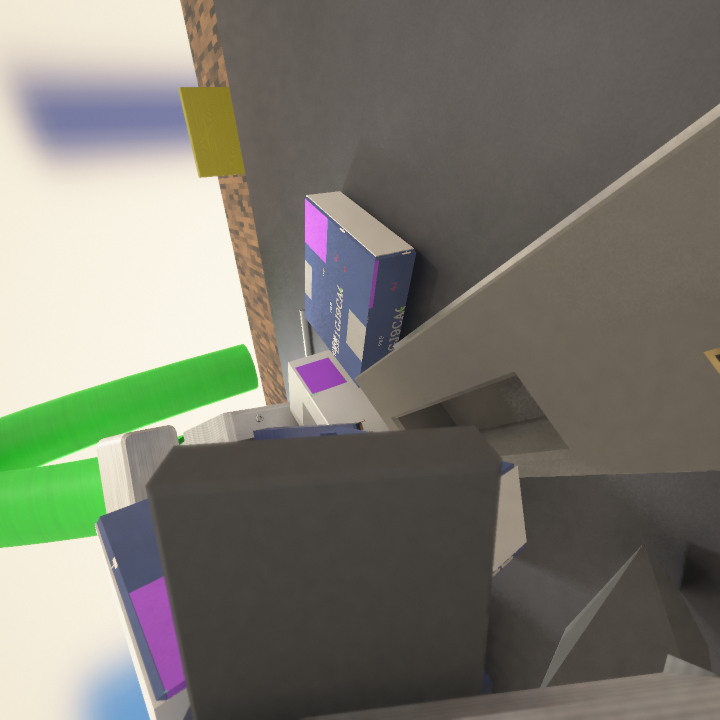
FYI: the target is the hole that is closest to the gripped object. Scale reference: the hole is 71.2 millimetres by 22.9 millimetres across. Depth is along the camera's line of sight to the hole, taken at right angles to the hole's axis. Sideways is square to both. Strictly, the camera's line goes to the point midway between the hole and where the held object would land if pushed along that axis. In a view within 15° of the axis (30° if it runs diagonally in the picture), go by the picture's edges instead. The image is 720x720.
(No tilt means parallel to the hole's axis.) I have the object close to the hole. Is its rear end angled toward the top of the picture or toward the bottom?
Top

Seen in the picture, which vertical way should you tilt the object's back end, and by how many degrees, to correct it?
Down, 10.7°

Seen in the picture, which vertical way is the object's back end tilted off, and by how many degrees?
Up, 10.7°

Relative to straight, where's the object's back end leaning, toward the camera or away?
It's leaning toward the camera.

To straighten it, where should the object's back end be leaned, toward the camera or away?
It should be leaned away from the camera.

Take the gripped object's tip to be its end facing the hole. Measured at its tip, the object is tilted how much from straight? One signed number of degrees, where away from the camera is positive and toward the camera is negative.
+16.4°

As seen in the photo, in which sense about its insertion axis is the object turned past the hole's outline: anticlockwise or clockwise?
clockwise

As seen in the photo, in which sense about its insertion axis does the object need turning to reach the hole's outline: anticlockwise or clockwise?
anticlockwise

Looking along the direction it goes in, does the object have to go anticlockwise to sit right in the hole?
Yes

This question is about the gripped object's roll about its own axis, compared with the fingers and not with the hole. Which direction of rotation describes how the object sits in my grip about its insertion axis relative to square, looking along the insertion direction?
Counterclockwise

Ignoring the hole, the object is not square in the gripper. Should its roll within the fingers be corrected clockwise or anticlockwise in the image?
Clockwise

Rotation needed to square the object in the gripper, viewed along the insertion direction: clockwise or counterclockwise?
Clockwise
